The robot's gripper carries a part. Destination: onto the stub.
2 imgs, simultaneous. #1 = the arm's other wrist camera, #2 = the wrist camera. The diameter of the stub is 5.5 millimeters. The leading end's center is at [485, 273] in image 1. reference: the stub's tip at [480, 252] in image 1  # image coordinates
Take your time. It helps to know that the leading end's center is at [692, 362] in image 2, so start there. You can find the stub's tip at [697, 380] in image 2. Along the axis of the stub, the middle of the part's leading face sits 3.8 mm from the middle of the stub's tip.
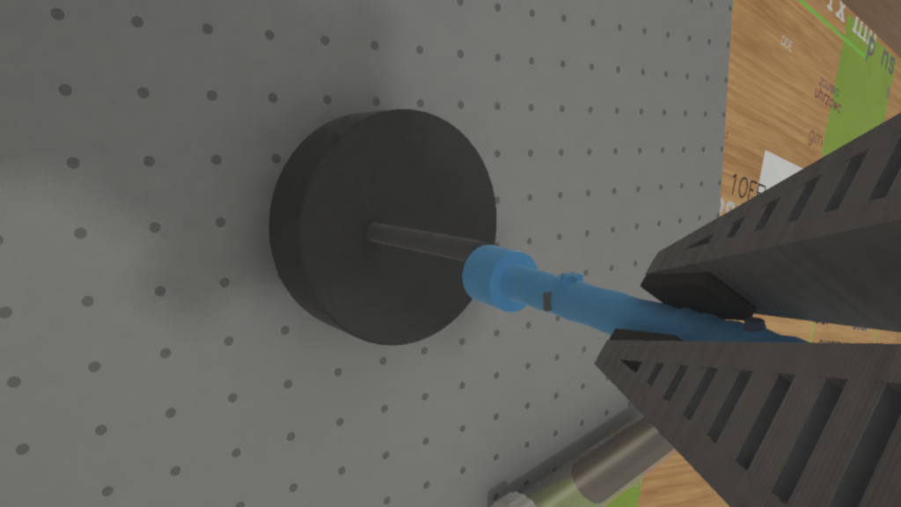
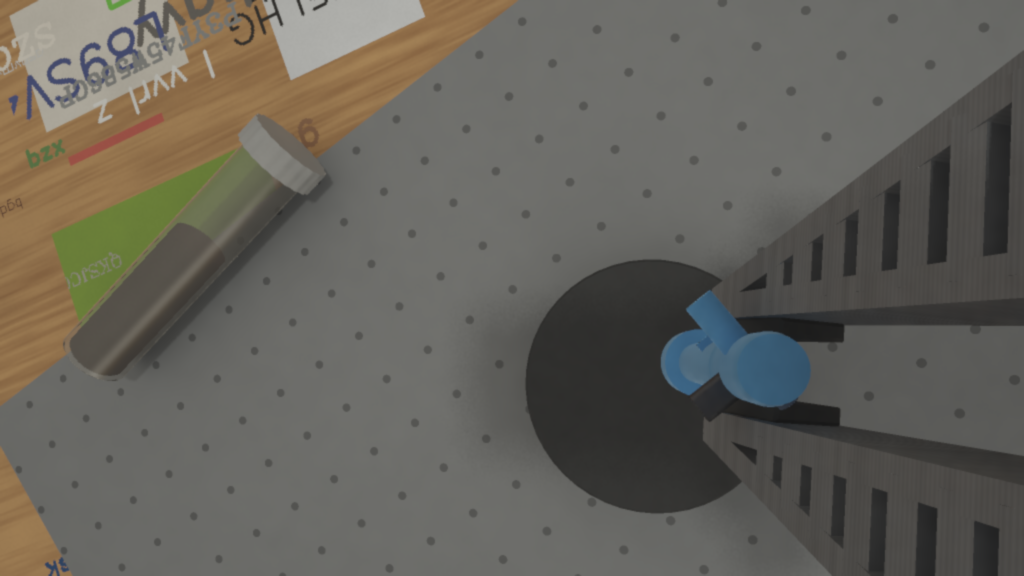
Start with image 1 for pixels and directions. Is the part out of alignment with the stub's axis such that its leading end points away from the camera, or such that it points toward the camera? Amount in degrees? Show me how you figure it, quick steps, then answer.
If it were straight, the part would be seen about 42° from end-on
It's seen about 37° from end-on
Its rear end leans 42 - 37 = 5° toward the camera, so its leading end points away from the camera
Answer: Away, 5°
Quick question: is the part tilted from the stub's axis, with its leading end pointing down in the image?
No
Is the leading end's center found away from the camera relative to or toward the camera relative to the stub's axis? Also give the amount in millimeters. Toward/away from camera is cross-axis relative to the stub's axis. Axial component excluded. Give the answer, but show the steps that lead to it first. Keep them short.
Leading end at [485, 273], stub at [480, 252]
Gap along the axis ≈ 3.8 mm
Pushed straight on, it lands at [475, 270]
Its miss has a component of 0.9 px toward the camera
Scale that way ≈ 3.21 px/mm
Offset = 0.9 / 3.21 = 0.3 mm
Answer: Toward, 0.3 mm
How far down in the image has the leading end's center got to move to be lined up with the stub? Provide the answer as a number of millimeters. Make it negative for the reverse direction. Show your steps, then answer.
Leading end at [485, 273], stub at [480, 252]
Gap along the axis ≈ 3.8 mm
Pushed straight on, it lands at [475, 270]
Its miss has a component of 18.5 px down in the image
Scale that way ≈ 4.26 px/mm
Offset = 18.5 / 4.26 = 4.3 mm
Answer: -4.3
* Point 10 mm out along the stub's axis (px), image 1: [509, 258]
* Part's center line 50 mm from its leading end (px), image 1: [659, 327]
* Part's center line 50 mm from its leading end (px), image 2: [734, 366]
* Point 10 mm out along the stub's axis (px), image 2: [699, 385]
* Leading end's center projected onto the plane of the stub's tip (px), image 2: [691, 361]
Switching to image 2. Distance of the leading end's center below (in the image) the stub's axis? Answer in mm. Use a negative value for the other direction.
-4.2
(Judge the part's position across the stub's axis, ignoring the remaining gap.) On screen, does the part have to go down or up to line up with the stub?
Down
